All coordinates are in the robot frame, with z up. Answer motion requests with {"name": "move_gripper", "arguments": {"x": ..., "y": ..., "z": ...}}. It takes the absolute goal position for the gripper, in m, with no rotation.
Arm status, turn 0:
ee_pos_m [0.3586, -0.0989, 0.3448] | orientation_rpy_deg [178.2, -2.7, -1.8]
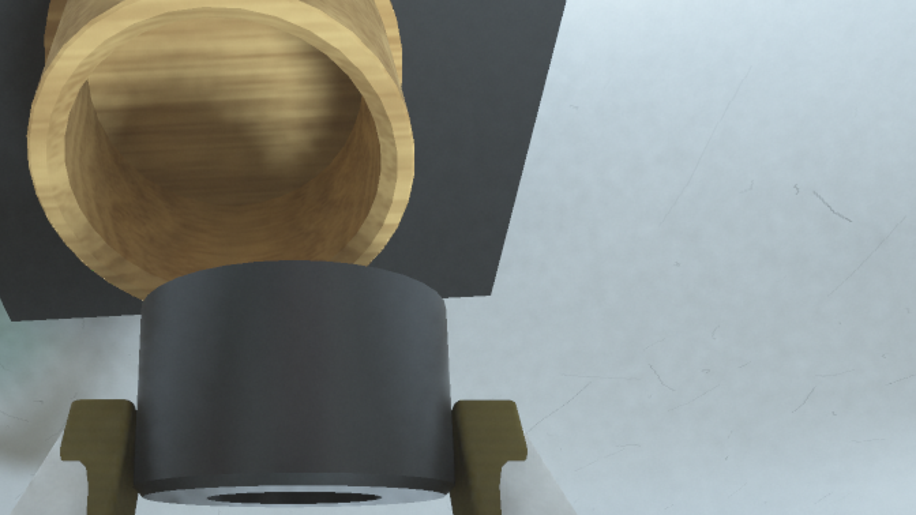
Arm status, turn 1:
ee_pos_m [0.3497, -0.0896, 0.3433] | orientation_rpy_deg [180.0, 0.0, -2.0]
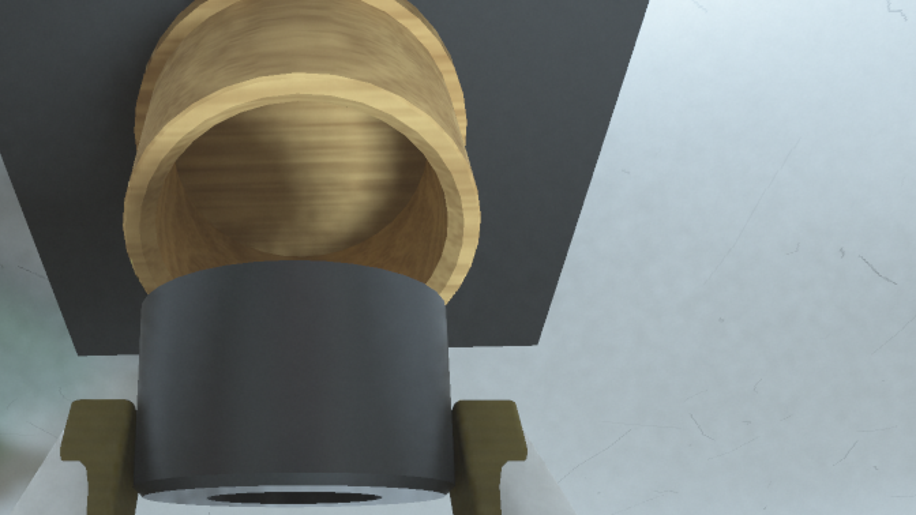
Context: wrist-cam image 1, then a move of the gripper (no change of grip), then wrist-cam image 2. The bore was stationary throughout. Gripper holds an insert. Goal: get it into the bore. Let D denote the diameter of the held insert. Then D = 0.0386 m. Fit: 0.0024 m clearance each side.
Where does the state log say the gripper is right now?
[0.3497, -0.0896, 0.3433]
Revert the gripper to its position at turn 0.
{"name": "move_gripper", "arguments": {"x": 0.3586, "y": -0.0989, "z": 0.3448}}
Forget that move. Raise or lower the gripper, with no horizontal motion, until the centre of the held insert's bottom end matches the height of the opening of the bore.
{"name": "move_gripper", "arguments": {"x": 0.3497, "y": -0.0896, "z": 0.3256}}
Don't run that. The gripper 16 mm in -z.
{"name": "move_gripper", "arguments": {"x": 0.3497, "y": -0.0896, "z": 0.3273}}
